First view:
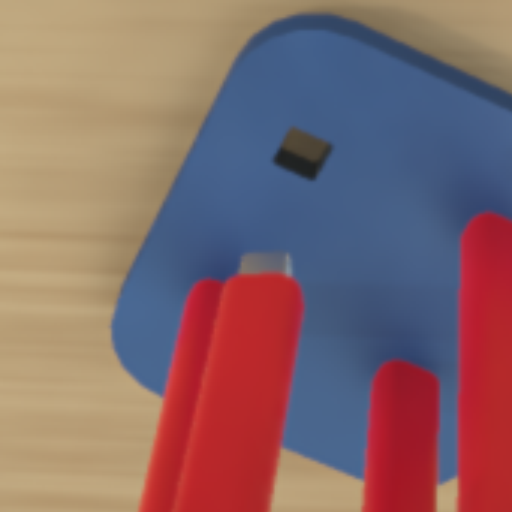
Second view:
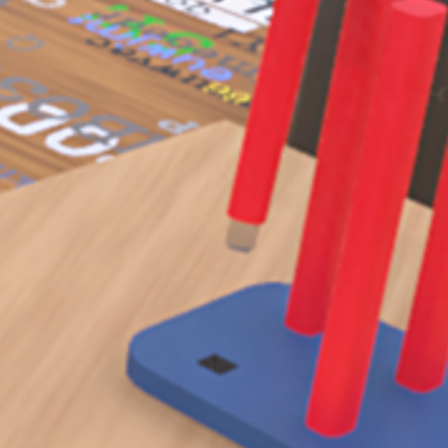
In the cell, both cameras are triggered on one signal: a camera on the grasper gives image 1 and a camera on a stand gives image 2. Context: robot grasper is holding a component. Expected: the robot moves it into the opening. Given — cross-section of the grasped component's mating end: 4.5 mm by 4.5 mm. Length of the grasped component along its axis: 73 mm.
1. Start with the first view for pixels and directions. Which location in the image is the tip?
(270, 264)
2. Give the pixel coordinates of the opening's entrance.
(302, 154)
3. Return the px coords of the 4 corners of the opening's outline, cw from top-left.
(291, 125), (334, 145), (314, 182), (270, 163)
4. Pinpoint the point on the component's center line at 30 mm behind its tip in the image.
(231, 464)
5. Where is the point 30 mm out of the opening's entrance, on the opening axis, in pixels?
(278, 309)
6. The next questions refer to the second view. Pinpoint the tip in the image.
(239, 246)
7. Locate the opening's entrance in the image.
(217, 364)
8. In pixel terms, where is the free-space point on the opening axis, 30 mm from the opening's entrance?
(248, 192)
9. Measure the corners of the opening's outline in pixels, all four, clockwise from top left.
(194, 362), (215, 353), (240, 366), (219, 375)
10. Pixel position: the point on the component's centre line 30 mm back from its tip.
(281, 67)
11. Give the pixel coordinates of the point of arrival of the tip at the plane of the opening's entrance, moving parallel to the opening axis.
(217, 369)
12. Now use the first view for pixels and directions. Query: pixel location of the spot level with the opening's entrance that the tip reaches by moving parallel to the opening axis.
(288, 156)
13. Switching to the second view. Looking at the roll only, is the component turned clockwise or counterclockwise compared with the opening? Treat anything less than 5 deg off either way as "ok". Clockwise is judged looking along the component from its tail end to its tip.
Counterclockwise
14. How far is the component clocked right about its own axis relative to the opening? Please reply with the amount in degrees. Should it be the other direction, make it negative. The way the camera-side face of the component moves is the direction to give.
32
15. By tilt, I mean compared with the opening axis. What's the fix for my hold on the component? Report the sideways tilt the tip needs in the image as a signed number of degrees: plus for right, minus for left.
2°
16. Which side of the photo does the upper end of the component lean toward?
The right.
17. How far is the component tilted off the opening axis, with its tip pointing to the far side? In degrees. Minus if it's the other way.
2
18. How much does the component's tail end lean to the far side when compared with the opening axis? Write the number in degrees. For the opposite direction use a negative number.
-2
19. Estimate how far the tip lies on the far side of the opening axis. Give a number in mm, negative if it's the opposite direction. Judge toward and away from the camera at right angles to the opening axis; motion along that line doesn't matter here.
-2
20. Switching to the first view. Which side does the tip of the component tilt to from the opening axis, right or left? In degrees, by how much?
Right, 1 deg
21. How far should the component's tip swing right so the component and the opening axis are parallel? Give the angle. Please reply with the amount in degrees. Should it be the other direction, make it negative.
-1
